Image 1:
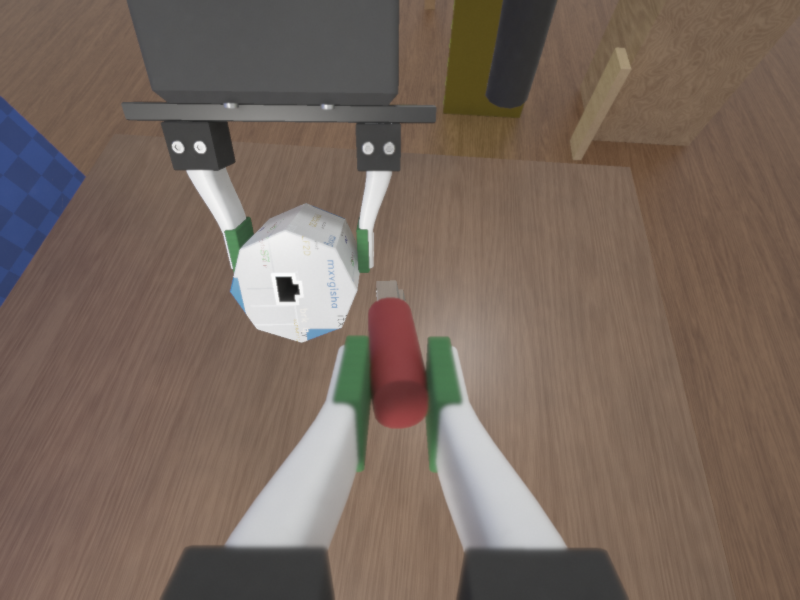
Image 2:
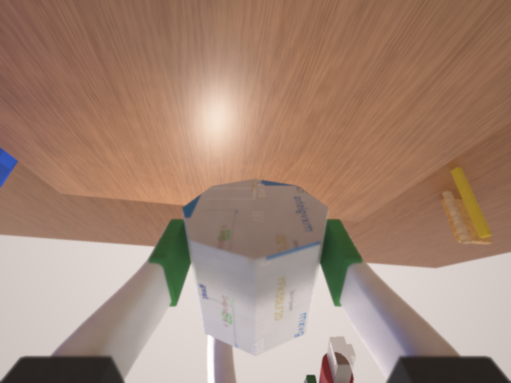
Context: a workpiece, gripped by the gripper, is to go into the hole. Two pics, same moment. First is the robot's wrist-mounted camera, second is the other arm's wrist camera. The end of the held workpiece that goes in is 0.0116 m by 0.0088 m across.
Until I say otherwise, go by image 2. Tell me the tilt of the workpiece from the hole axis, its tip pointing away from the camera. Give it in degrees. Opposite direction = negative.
-0.8
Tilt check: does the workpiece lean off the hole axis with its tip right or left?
left
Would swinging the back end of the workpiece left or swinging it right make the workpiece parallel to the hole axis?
left
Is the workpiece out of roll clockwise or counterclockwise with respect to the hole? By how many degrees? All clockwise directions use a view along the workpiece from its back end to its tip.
0.0°
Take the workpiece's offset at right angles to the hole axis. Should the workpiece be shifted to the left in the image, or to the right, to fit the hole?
It should be shifted to the left.
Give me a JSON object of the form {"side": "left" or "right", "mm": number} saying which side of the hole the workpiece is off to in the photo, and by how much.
{"side": "right", "mm": 41.5}
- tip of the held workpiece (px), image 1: [386, 296]
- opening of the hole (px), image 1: [285, 289]
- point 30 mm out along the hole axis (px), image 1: [264, 330]
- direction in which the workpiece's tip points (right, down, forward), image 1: [-0.09, -0.48, 0.87]
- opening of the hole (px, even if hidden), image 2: [247, 294]
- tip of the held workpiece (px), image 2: [341, 349]
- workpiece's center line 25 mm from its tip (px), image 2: [335, 380]
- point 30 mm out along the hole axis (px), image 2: [248, 337]
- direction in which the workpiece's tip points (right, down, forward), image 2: [-0.05, -0.89, -0.44]
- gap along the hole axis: 23.9 mm
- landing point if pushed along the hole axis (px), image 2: [351, 313]
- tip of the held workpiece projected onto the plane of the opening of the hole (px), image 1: [385, 267]
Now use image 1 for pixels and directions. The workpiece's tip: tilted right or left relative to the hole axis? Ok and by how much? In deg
left, 2.7°
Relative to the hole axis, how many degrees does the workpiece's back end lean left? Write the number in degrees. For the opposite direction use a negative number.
-2.7
